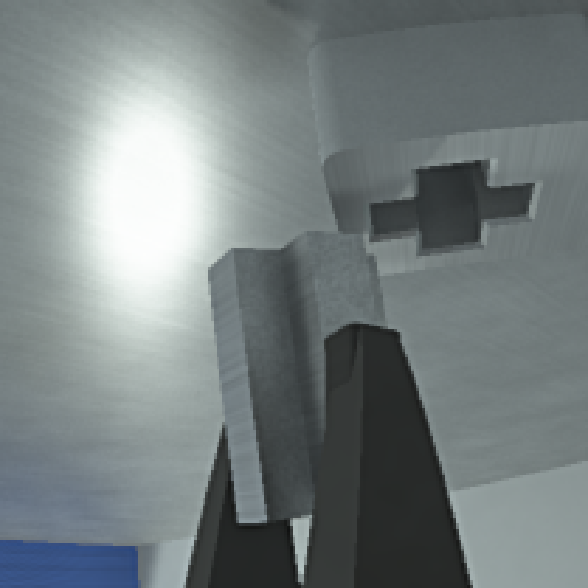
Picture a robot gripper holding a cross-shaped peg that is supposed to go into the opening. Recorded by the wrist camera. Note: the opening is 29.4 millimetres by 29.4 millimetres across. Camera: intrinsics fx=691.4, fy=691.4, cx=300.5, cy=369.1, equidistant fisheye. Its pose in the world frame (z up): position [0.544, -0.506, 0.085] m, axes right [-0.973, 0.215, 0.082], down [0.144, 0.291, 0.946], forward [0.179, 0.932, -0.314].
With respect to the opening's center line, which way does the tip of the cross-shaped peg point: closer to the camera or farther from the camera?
closer
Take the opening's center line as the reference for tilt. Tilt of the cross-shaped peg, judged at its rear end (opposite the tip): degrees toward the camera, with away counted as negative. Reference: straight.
-9°
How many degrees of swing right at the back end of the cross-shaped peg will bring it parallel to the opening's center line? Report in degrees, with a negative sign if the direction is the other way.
-2
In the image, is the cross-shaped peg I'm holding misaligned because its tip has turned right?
No
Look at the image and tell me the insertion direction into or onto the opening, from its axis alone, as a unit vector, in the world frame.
[0.00, 0.00, -1.00]
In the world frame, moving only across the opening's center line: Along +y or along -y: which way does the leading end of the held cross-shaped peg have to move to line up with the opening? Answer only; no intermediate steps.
+y
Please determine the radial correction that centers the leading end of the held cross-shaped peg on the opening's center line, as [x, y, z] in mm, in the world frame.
[-29.2, 2.1, 0.0]
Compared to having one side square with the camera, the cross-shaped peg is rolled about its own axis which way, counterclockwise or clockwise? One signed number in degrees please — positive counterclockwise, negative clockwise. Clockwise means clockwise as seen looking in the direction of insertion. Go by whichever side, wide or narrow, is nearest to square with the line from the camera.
-31
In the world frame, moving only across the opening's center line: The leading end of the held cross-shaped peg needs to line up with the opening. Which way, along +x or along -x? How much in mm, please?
-x, 29.2 mm
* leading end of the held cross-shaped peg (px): x=293, y=261
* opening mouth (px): x=453, y=212
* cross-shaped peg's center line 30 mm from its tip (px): x=317, y=432
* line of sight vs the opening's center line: 61 degrees
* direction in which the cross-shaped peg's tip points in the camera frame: [-0.14, -0.98, 0.16]
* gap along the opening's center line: 5.6 mm
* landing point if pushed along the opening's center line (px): x=290, y=233
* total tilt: 10 degrees
